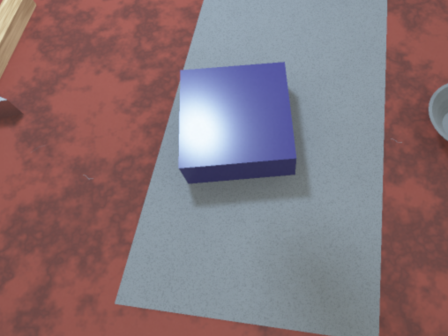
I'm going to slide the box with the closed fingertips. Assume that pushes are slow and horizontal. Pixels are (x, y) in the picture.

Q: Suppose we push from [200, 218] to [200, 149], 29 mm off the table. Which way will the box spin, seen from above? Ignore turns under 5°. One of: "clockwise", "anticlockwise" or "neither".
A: clockwise
